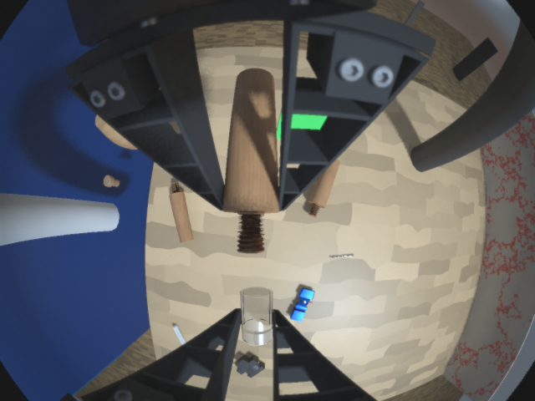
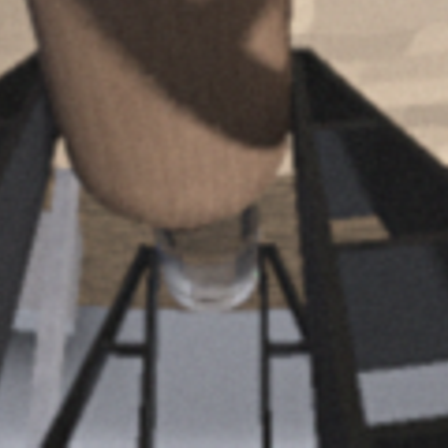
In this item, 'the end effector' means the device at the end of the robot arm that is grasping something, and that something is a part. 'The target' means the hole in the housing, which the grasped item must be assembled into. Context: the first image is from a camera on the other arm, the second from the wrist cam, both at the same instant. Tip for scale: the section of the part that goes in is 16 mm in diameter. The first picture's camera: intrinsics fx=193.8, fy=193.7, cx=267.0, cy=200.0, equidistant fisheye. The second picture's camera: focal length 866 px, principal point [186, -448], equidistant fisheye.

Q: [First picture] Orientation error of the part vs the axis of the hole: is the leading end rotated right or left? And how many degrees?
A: 0.3° left
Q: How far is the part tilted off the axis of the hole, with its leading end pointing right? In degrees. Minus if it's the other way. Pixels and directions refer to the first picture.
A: -0.3
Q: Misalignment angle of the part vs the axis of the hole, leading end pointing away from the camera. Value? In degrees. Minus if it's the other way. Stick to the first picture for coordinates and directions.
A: -0.6
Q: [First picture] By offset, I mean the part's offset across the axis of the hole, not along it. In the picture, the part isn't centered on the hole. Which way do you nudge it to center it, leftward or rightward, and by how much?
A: Rightward, 3.1 mm
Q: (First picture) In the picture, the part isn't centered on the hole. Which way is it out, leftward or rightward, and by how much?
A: Leftward, 3.1 mm
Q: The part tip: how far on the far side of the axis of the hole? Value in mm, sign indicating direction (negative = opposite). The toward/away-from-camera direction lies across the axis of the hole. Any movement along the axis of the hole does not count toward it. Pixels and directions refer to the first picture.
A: -4.7
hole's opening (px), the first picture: [256, 292]
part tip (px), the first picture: [250, 251]
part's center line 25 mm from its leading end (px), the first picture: [251, 206]
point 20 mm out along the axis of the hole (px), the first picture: [256, 260]
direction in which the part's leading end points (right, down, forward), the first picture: [-0.01, 0.99, -0.11]
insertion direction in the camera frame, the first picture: [0.00, 0.99, -0.10]
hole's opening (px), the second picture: [205, 220]
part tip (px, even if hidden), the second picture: [183, 191]
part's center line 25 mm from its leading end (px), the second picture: [174, 121]
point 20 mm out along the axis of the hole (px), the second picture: [201, 179]
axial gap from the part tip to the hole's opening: 26.1 mm
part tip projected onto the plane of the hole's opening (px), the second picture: [190, 243]
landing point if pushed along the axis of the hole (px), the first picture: [251, 294]
